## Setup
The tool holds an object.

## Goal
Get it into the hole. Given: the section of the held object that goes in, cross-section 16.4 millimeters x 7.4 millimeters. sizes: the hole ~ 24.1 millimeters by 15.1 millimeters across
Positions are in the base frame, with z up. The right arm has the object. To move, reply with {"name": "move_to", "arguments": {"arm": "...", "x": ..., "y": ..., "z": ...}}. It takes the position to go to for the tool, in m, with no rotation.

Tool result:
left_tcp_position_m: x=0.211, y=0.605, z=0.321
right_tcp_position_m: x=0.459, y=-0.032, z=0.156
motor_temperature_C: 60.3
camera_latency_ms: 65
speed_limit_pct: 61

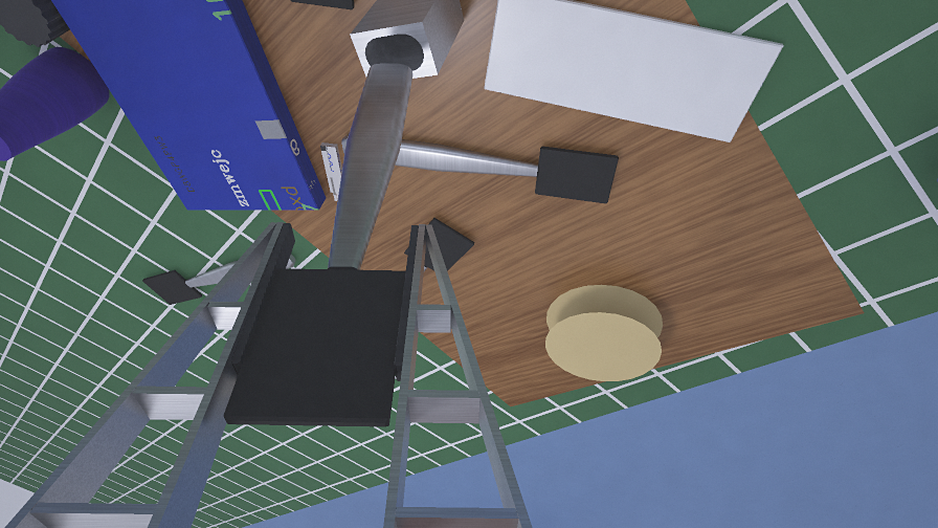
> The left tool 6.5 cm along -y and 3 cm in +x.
{"name": "move_to", "arguments": {"arm": "left", "x": 0.241, "y": 0.540, "z": 0.321}}

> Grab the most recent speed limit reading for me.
61%

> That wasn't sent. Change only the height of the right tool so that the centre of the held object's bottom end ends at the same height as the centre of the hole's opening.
{"name": "move_to", "arguments": {"arm": "right", "x": 0.459, "y": -0.032, "z": 0.145}}
